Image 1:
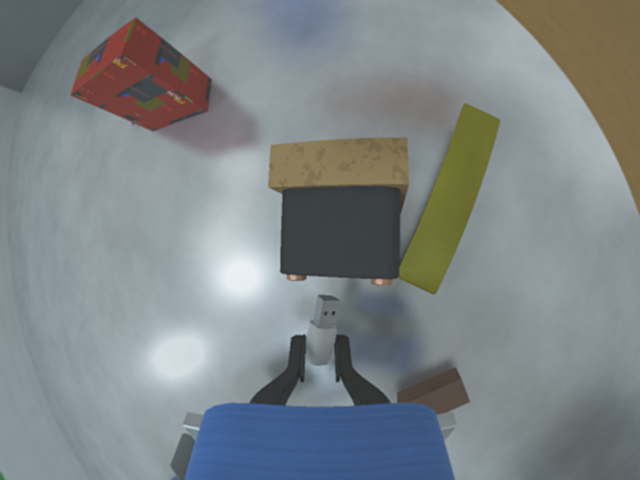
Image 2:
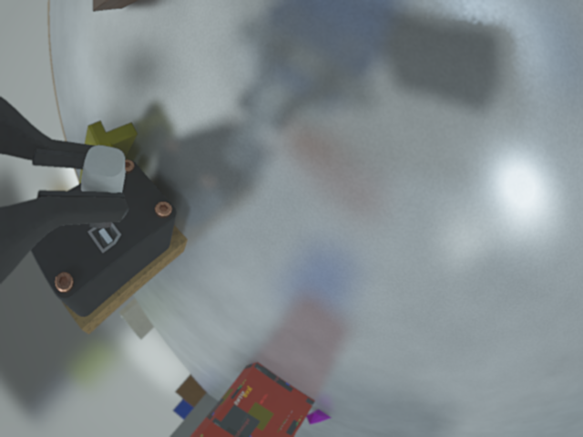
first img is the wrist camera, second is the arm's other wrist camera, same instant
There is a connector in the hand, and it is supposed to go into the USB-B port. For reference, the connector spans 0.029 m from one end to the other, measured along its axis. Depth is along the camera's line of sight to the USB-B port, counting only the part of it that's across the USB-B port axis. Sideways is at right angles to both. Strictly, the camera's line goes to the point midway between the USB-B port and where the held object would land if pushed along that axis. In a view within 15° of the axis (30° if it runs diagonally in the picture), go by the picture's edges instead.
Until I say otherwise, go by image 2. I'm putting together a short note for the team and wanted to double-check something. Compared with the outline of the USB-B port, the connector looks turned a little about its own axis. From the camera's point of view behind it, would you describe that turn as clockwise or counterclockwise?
Clockwise
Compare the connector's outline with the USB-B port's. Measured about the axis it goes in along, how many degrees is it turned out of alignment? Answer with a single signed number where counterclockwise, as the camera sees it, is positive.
-41 degrees
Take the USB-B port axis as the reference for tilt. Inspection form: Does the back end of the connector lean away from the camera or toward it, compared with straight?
The back end leans 7° toward the camera.
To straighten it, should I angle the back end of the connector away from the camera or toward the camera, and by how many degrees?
Away from the camera, 7 degrees
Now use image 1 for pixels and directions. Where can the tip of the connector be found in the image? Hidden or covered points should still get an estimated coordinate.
(327, 297)
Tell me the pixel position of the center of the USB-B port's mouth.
(328, 269)
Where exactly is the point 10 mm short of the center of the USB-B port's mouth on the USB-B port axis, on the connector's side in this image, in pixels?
(327, 294)
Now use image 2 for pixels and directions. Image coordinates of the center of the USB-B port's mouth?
(105, 234)
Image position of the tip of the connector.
(101, 217)
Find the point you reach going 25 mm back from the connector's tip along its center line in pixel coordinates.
(103, 171)
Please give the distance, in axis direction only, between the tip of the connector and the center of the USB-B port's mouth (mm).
11.3 mm
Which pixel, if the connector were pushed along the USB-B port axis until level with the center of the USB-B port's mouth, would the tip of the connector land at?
(105, 234)
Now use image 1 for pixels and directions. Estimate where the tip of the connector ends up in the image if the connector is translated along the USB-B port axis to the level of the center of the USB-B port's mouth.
(328, 269)
